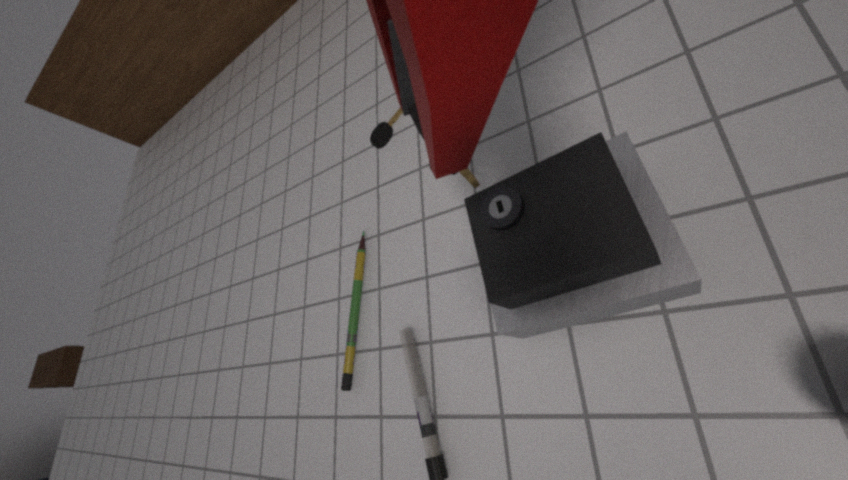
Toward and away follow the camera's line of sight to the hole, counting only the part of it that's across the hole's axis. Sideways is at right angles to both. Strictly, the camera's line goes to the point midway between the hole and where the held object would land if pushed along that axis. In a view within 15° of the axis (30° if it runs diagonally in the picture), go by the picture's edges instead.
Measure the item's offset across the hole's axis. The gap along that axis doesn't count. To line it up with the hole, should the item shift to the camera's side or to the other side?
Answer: the other side
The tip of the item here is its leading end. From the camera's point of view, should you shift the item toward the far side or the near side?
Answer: The far side
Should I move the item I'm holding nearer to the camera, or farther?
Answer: I should move it farther.
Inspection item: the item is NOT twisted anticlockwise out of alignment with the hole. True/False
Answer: False
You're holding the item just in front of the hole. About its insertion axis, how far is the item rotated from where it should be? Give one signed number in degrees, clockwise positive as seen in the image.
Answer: -12°
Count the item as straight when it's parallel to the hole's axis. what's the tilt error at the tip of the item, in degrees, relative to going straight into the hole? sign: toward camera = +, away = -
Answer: -3°
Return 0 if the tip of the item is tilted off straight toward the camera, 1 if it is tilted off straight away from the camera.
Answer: 1
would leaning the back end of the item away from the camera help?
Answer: yes
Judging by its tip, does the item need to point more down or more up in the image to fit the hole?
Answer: up
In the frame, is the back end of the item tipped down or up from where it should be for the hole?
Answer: up
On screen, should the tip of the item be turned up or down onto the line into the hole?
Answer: up
